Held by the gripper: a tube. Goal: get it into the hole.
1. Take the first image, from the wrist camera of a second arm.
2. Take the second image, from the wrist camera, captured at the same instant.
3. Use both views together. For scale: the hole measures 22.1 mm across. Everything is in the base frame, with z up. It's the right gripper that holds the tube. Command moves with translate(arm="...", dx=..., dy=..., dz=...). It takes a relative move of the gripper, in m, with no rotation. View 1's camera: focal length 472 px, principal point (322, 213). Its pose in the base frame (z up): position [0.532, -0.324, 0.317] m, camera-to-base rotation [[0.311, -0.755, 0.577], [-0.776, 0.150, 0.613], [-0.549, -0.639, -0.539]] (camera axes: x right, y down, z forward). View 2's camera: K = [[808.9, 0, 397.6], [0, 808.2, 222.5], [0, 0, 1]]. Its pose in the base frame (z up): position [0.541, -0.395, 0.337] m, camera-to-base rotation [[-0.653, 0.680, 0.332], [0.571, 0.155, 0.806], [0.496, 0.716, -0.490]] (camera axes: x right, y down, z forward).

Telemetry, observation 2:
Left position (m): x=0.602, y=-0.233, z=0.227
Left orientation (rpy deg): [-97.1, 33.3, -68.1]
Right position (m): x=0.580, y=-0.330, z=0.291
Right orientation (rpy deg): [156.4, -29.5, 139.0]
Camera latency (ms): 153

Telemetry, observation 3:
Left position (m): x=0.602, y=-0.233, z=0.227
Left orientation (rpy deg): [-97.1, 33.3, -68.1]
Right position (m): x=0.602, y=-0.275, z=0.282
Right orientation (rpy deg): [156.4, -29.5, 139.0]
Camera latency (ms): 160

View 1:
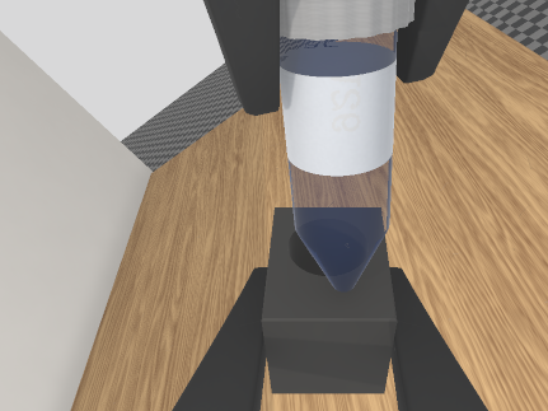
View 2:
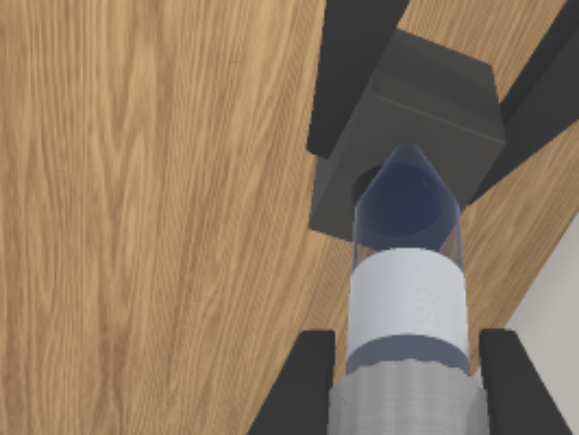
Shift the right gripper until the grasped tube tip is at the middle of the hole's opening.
translate(arm="right", dx=0.013, dy=0.009, dz=0.001)
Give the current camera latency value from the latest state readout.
160 ms
